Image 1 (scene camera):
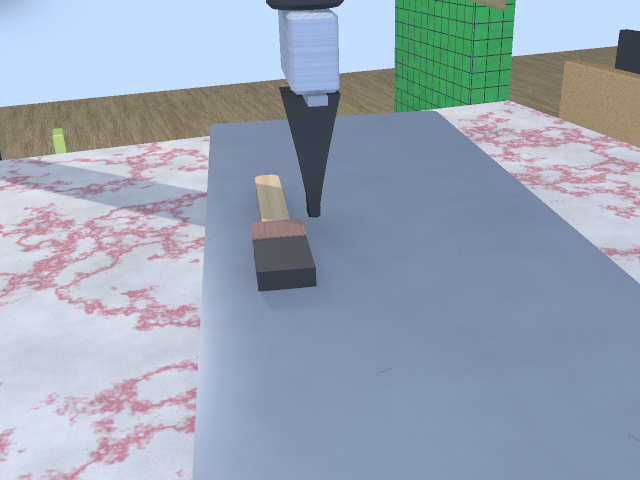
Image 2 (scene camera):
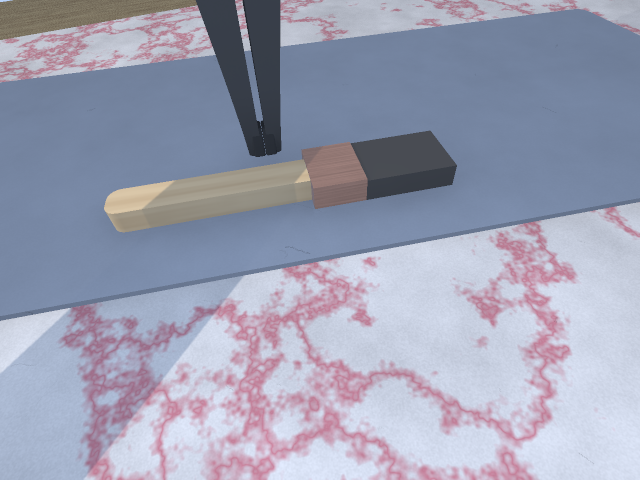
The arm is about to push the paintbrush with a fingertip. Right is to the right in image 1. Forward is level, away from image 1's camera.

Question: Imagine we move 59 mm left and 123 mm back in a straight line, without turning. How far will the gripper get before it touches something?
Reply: About 13 mm
